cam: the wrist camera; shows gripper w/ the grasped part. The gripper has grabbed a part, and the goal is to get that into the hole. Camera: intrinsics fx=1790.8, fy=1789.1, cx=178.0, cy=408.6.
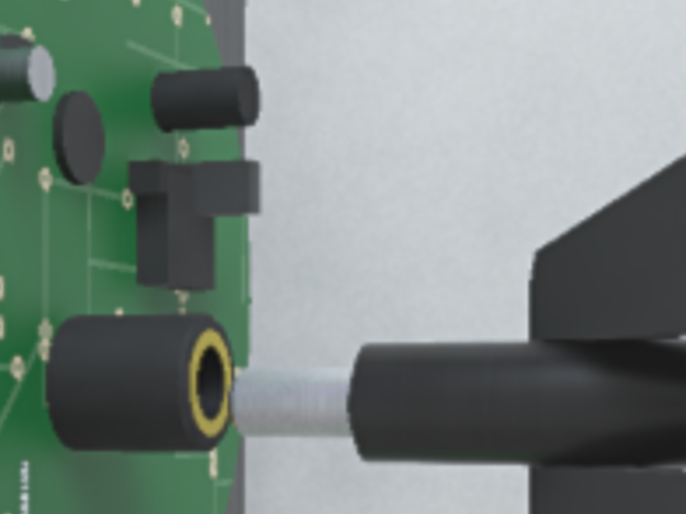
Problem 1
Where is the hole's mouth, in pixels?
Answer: (210, 383)
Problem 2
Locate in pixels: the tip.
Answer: (236, 402)
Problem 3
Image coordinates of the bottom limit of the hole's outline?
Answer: (210, 421)
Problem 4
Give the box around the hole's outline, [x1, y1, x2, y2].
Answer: [195, 345, 225, 420]
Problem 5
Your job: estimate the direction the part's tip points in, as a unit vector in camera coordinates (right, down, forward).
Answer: [-0.91, 0.00, 0.41]
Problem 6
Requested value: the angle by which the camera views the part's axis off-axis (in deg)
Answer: 67
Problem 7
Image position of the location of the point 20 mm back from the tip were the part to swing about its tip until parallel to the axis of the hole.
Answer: (484, 403)
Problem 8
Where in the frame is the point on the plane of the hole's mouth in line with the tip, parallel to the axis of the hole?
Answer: (208, 402)
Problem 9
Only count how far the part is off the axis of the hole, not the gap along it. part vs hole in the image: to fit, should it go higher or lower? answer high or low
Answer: high
